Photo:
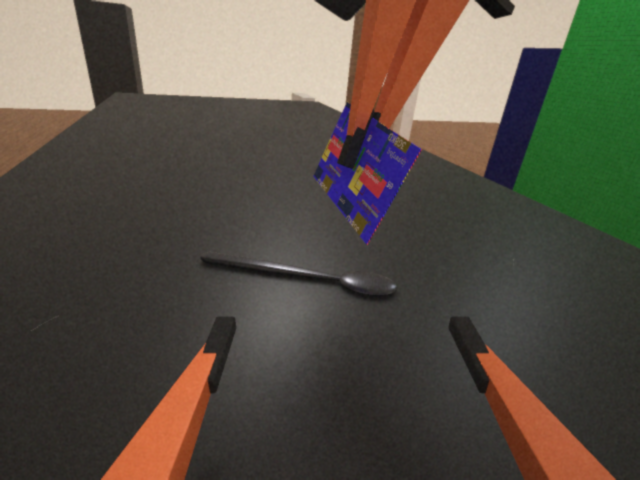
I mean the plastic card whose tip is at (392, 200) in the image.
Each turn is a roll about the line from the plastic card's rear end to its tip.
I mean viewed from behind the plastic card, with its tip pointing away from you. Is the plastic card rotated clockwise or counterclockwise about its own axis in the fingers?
Clockwise
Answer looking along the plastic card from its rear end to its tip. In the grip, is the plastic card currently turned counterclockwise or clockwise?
Clockwise
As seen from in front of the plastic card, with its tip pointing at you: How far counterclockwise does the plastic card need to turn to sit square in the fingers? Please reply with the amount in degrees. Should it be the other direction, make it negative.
-3
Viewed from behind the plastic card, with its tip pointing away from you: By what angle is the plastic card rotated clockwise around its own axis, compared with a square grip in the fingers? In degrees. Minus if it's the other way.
3
